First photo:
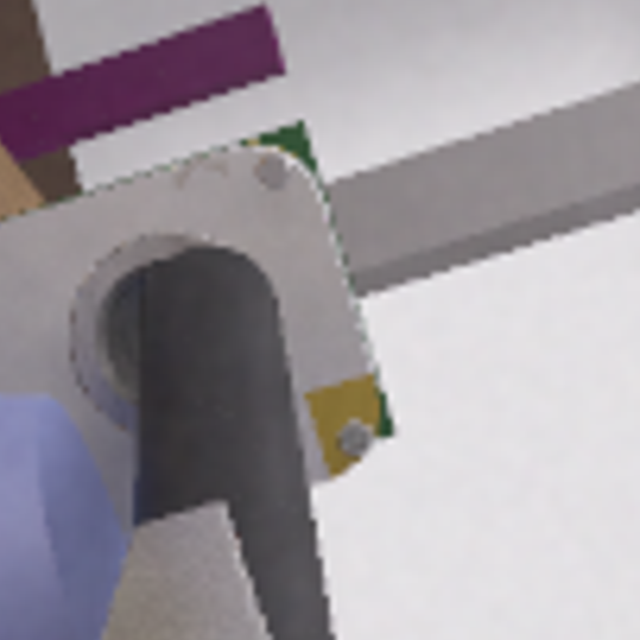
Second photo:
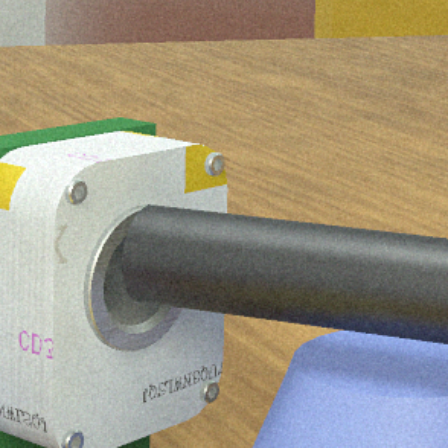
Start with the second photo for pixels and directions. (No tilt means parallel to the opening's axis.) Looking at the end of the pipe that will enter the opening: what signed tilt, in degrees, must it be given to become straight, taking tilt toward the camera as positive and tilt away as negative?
-15°
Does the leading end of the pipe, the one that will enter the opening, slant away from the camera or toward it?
toward
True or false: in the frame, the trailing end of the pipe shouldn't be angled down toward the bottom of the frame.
False
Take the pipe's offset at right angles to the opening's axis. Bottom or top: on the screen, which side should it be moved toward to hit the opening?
bottom
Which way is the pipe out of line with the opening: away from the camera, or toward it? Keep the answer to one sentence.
It is out of line toward the camera.
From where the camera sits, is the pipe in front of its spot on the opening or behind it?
in front
